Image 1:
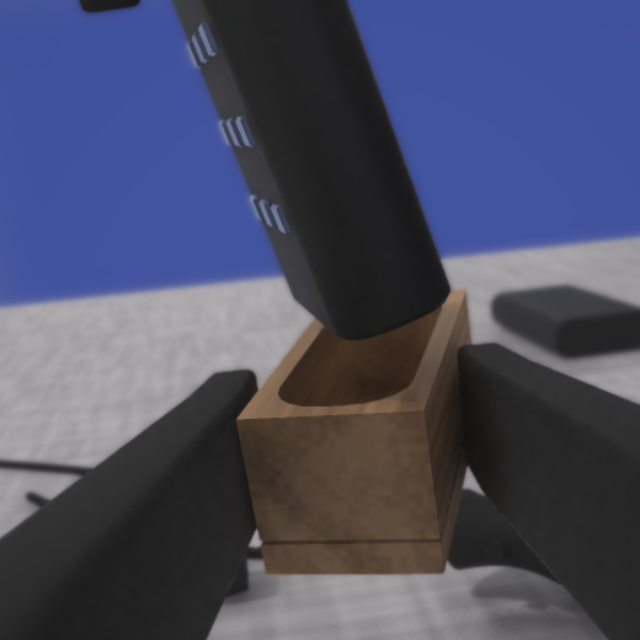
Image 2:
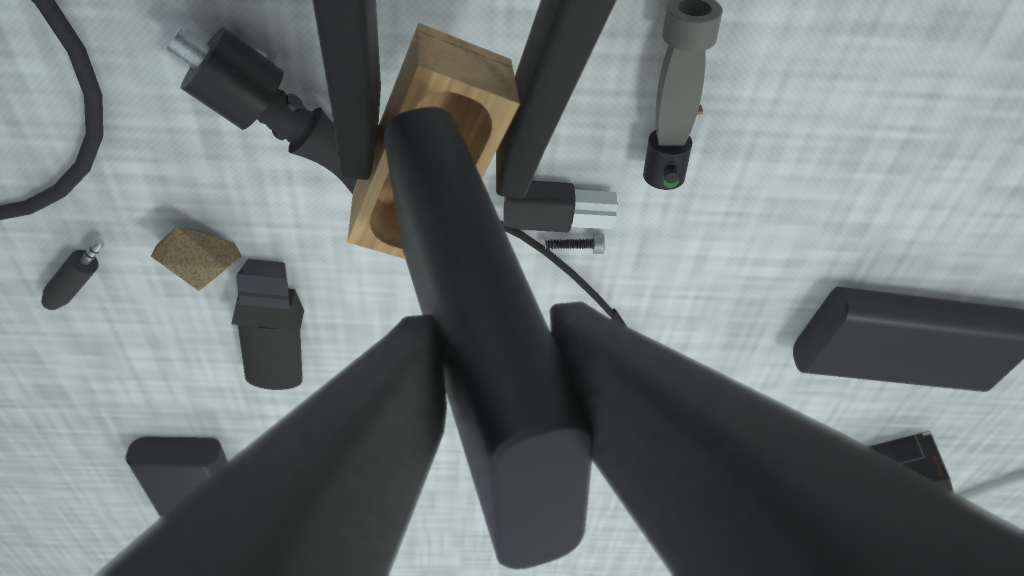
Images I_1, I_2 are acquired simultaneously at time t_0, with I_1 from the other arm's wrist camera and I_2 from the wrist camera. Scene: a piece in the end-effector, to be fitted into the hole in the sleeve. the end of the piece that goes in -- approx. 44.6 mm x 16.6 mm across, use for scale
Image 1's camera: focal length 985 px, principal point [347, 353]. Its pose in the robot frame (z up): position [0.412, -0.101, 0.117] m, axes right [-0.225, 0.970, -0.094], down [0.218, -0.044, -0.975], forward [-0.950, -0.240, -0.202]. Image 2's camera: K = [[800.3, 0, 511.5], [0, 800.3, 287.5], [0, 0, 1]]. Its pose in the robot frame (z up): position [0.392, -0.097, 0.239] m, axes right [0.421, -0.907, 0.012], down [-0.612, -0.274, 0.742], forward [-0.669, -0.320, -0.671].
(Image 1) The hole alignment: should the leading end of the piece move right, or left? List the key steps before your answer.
Tip at [365, 298], hole at [367, 345]
Gap along the axis ≈ 7.9 mm
Pushed straight in, it lands at [373, 349]
Its miss has a component of 4.9 px right
Scale that way ≈ 6.64 px/mm
Offset = 4.9 / 6.64 = 0.7 mm
=> Left
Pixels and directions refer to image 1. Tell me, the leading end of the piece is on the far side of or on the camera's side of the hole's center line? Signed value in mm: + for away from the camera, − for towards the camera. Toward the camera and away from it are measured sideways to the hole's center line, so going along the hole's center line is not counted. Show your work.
Image 1: tip at [365, 298], hole at [367, 345]
Image 2: tip at [427, 186], hole at [428, 177]
Let g be the gap along the axis, d the offset away from image 1's camera, and s the offset to the right in image 1
s ≈ 0.7 mm
In image 1 it looks 6.8 mm out along the axis: 0.95 g + 0.32 d = 6.8
In image 2 it looks 2.3 mm out along the axis: 0.55 g + 0.83 d - 0.11 s = 2.3
Solving: g = 8.0 mm, d = -2.4 mm
=> -2.4
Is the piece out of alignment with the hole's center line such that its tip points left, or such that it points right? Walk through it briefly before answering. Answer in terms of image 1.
Tip at [365, 298]
30 mm back along its center line: [289, 102]
If it were straight, that would be at [336, 90]
The difference has a component of 48.1 px left
At about 7.25 px/mm, that's 48.1 / 7.25 = 6.6 mm
Its back end leans asin(6.6 / 30) = 13° that way, so its tip points right
=> Right
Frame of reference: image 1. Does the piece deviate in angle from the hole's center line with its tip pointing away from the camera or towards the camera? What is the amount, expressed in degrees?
Towards, 2 degrees
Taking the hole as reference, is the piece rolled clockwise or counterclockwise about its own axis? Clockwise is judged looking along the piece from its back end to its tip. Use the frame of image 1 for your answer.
Counterclockwise
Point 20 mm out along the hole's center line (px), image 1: [349, 216]
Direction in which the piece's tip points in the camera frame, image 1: [0.36, 0.89, 0.28]
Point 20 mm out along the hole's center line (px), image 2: [429, 225]
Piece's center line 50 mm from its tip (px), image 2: [483, 342]
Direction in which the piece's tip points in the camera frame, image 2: [-0.29, -0.69, 0.67]
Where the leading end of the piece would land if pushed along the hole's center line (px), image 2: [426, 168]
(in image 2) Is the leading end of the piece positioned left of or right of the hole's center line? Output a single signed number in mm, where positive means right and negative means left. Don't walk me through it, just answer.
-0.4
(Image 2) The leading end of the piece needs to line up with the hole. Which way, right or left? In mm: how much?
Right, 0.4 mm
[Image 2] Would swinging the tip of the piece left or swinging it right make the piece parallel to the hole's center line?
Right
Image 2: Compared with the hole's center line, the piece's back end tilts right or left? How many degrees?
Right, 12 degrees
